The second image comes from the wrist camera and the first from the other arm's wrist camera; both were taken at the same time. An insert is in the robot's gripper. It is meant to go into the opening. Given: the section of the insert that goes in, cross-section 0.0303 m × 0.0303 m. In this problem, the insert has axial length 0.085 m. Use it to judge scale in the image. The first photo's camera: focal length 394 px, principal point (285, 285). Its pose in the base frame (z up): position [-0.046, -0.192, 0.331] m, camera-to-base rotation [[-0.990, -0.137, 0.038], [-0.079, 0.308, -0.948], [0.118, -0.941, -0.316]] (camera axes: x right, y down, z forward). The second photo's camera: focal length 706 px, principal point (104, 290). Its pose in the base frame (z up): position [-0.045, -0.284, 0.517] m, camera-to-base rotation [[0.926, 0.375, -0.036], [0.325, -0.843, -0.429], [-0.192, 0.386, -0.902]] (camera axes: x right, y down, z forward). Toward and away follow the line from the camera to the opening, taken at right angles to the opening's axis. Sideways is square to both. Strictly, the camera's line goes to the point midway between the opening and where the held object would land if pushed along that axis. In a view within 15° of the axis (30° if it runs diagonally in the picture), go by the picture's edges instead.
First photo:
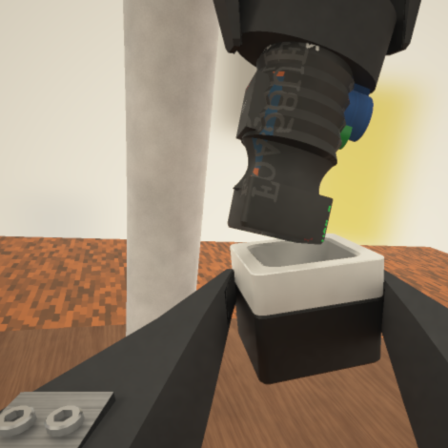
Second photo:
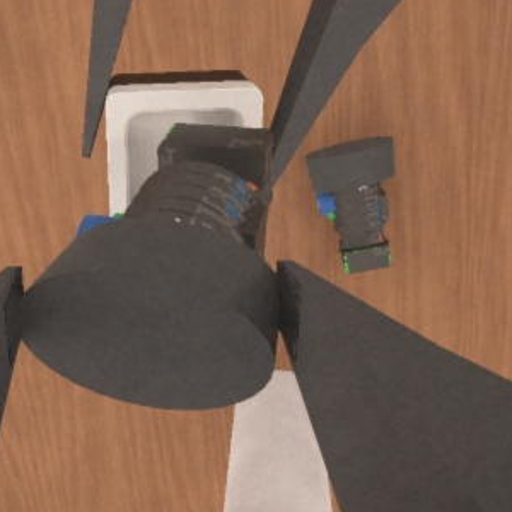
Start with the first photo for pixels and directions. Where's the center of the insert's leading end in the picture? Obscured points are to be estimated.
(272, 235)

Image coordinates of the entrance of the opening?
(300, 250)

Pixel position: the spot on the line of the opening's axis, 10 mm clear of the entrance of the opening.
(299, 224)

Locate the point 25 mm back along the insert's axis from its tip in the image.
(286, 167)

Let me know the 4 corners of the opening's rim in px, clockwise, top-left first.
(246, 245), (325, 236), (362, 255), (267, 267)

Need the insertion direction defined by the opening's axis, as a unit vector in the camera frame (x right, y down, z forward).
[0.05, 0.94, 0.33]

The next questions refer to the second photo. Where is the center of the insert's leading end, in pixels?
(221, 170)

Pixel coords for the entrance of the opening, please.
(183, 167)

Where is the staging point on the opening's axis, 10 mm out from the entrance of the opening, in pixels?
(186, 176)

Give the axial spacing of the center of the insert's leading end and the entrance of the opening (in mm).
7

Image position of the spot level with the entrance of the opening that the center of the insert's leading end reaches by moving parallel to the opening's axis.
(218, 165)

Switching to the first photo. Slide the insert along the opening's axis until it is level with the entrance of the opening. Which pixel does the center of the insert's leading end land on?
(273, 253)

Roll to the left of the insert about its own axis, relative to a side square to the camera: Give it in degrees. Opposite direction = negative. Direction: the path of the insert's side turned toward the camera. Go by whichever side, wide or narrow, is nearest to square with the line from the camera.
-15

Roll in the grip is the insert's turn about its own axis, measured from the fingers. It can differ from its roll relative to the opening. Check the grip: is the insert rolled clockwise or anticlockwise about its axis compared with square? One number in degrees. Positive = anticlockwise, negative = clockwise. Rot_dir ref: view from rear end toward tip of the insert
2

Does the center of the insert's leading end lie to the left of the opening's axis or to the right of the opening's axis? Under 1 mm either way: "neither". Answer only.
left

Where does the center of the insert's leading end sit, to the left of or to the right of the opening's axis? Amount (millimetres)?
10 mm left

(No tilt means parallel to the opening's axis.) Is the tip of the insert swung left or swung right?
It's swung left.

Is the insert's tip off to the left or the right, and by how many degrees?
The left, 15°

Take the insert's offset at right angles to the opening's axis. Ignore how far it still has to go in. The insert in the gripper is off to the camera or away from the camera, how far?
To the camera, 4 mm.

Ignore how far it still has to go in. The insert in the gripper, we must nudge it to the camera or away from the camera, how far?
Away from the camera, 4 mm.

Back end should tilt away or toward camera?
toward

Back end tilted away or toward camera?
away

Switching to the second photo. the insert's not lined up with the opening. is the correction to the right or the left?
to the left

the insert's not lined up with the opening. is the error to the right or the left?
to the right

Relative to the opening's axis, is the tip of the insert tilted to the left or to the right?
right

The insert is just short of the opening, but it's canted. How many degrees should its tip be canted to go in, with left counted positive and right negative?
+21°
